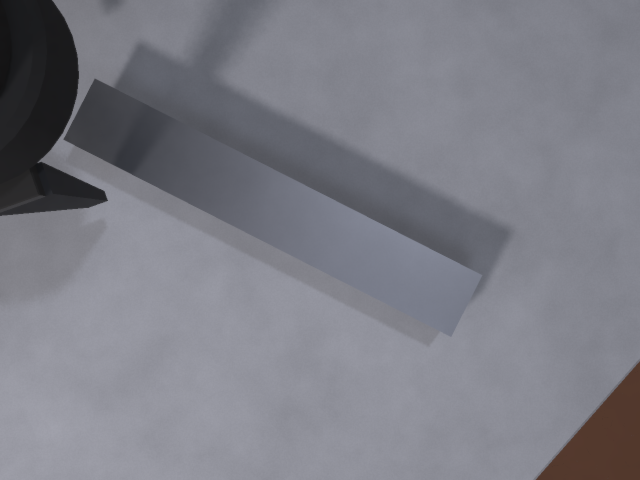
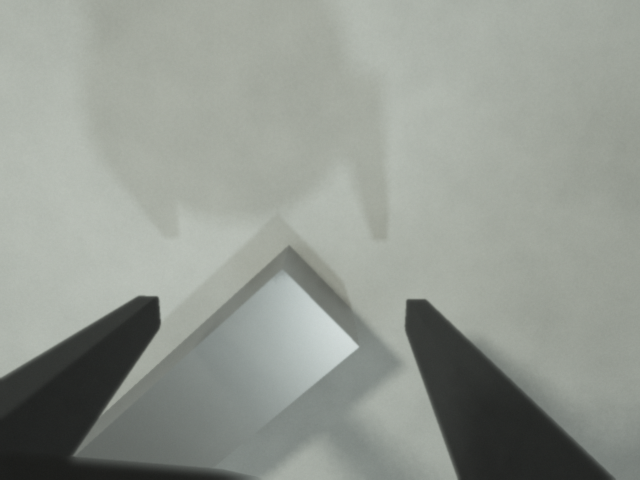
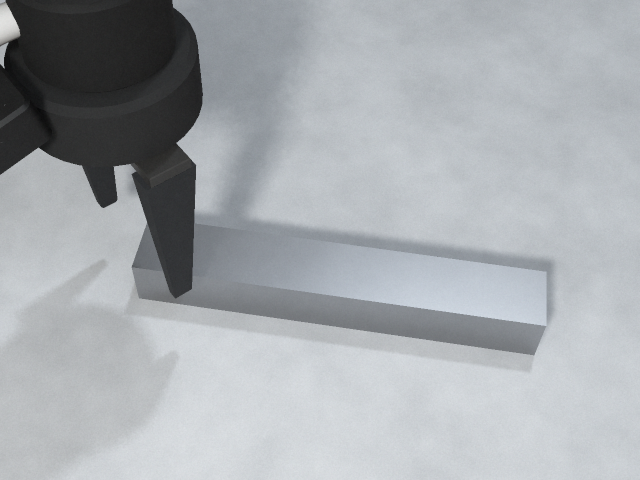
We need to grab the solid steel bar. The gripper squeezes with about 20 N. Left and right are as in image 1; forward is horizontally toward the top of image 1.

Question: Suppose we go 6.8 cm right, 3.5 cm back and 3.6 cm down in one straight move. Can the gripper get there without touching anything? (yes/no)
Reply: no
